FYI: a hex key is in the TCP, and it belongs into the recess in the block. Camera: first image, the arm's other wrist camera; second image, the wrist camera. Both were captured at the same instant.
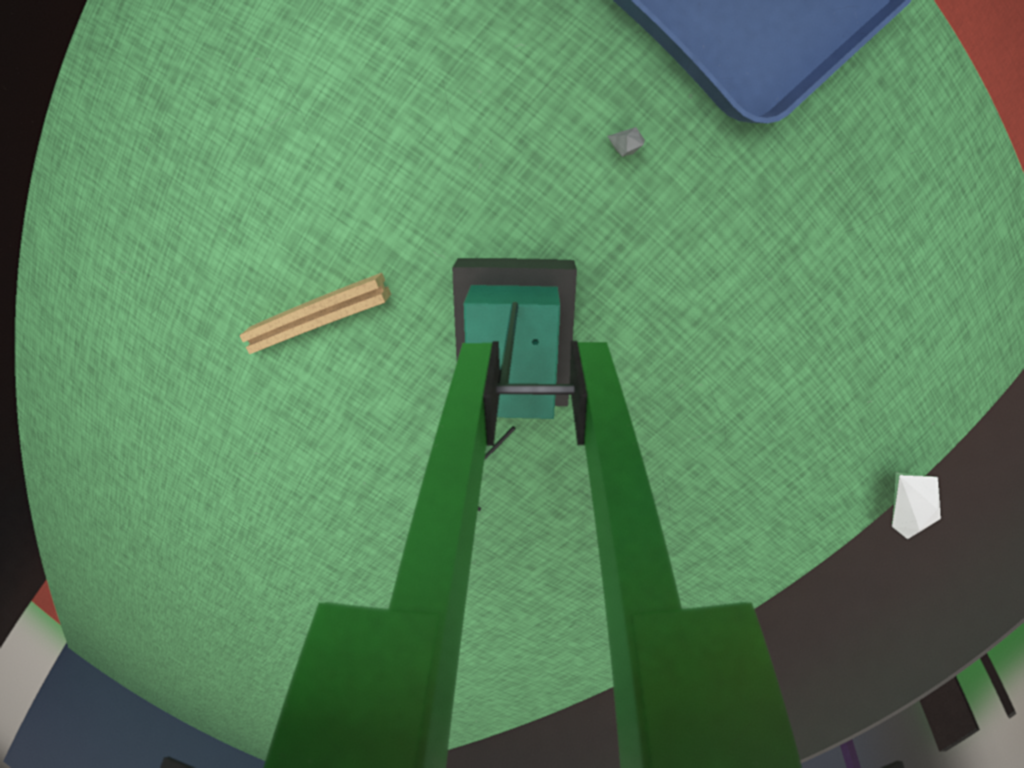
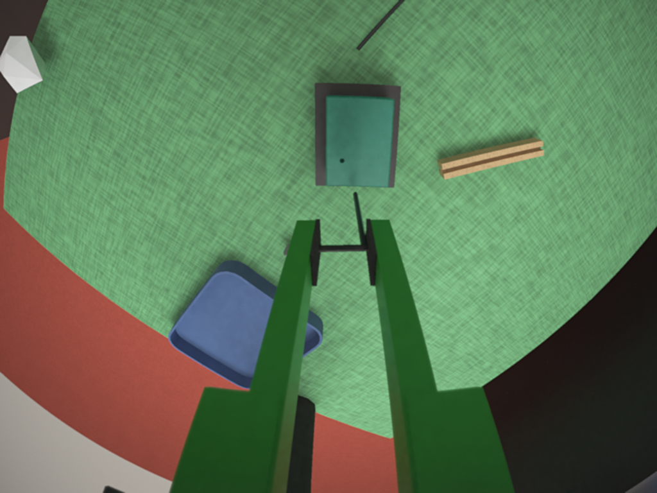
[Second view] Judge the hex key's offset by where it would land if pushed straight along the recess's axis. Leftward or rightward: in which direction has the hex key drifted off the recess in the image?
Rightward
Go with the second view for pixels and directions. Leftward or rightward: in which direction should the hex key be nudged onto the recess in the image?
Leftward
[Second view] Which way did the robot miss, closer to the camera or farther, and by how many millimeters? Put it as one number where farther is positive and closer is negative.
+20 mm
